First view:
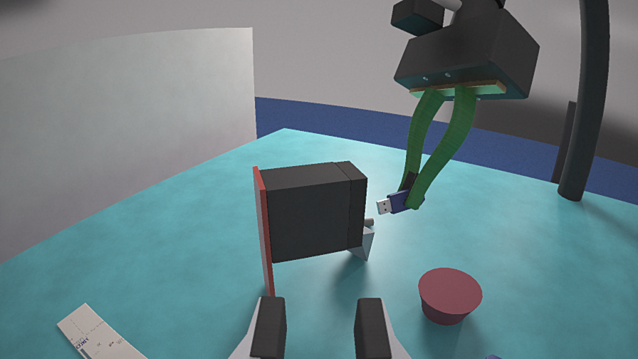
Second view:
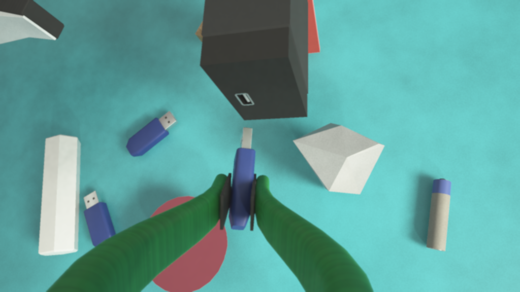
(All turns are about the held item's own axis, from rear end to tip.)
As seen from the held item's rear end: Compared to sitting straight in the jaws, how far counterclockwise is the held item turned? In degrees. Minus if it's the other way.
-9

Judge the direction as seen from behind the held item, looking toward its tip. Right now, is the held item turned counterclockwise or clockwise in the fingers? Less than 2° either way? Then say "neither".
Clockwise
